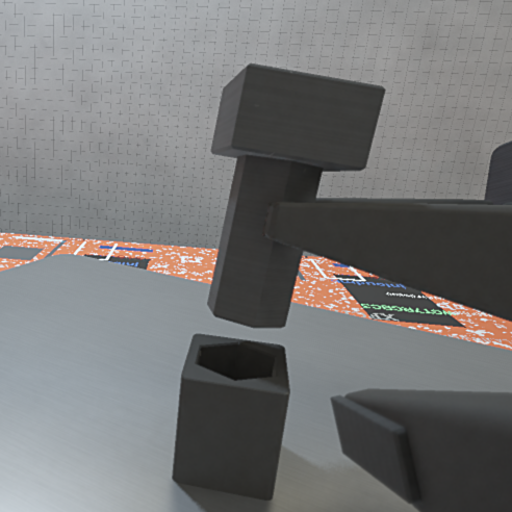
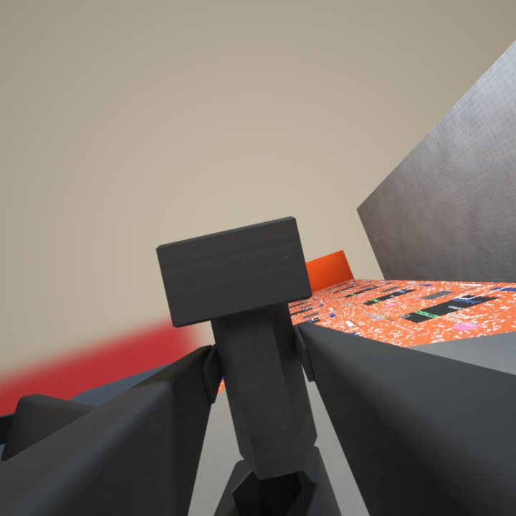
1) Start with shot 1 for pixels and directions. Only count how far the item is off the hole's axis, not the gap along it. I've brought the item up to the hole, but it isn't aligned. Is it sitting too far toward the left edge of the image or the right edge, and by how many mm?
The right edge, 0.7 mm
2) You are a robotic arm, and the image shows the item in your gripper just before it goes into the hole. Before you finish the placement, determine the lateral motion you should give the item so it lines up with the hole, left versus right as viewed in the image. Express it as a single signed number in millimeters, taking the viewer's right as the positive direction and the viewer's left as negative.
-0.7 mm
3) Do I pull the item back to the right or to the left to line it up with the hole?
left
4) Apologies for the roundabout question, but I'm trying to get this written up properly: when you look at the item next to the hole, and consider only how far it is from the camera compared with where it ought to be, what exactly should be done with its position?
Move it closer to the camera
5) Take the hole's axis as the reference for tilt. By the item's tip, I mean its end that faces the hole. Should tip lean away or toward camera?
away
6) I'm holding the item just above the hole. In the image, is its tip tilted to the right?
No
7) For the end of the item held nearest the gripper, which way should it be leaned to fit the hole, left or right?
left
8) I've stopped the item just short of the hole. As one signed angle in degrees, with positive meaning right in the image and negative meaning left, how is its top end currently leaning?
5°
